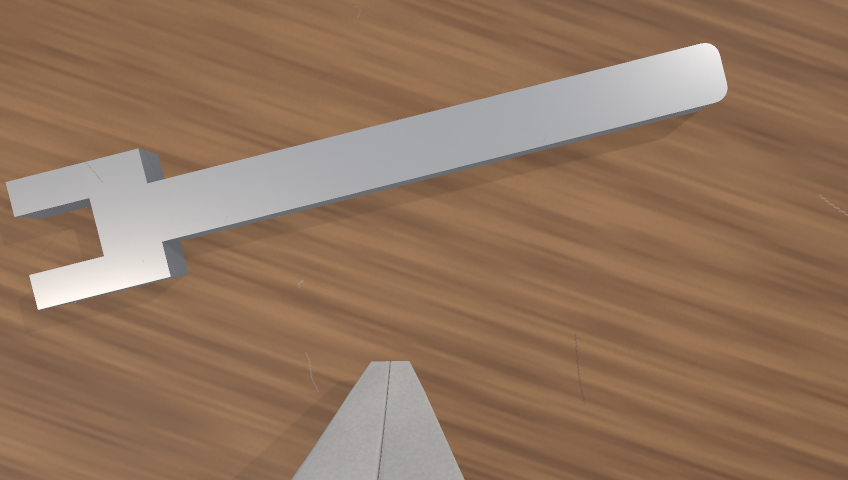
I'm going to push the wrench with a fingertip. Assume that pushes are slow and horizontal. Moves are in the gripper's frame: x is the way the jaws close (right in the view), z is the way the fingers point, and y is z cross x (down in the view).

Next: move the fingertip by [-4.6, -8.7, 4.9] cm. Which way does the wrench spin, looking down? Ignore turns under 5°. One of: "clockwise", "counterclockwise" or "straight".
clockwise
